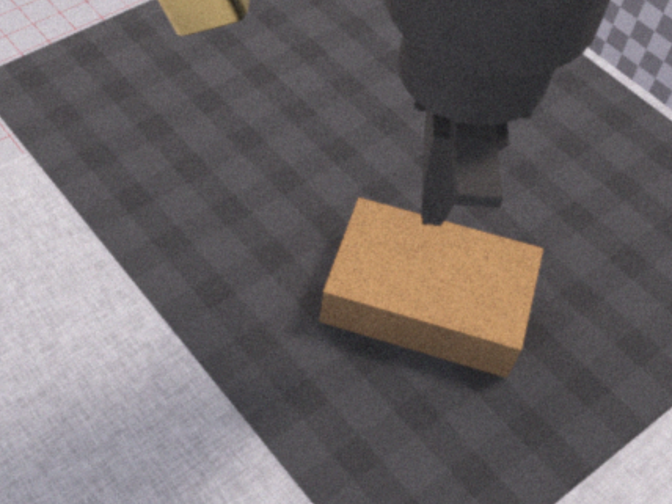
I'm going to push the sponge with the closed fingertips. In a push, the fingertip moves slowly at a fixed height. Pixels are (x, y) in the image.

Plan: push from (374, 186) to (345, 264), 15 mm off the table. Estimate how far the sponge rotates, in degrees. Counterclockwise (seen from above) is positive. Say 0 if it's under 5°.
28
